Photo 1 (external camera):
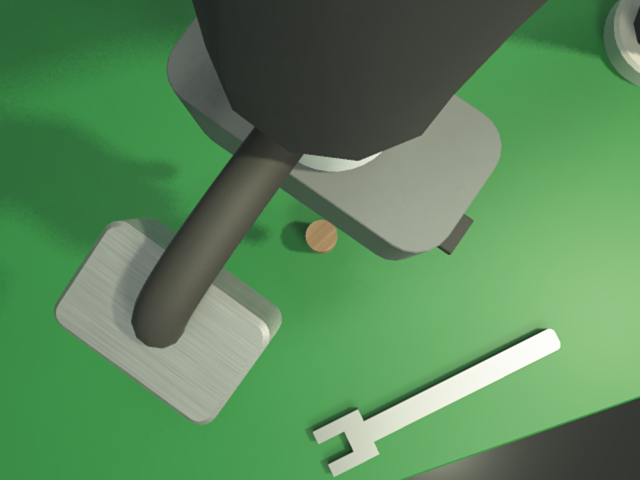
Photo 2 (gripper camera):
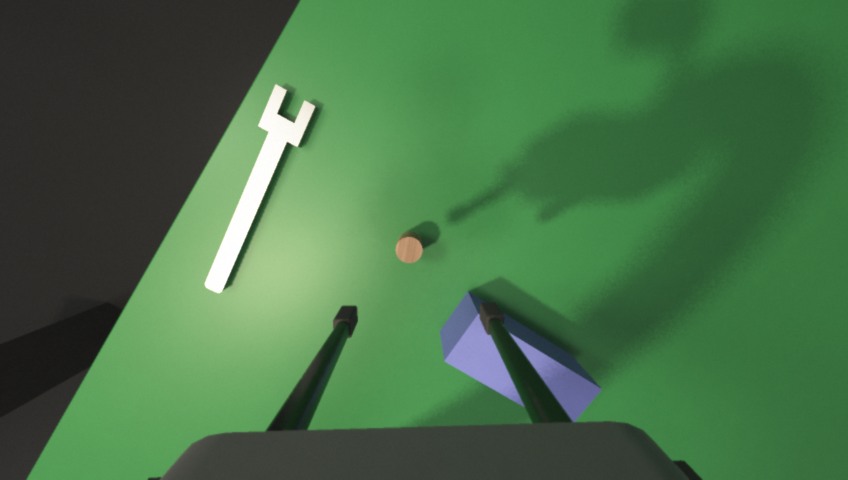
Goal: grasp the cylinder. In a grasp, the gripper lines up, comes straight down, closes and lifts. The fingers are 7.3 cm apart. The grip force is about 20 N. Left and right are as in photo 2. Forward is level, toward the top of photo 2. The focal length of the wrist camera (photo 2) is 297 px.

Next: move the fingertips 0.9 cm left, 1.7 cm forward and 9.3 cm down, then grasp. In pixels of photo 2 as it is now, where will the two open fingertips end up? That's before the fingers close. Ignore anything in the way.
(367, 250) and (448, 249)

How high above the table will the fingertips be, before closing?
3.3 cm

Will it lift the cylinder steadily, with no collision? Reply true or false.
false
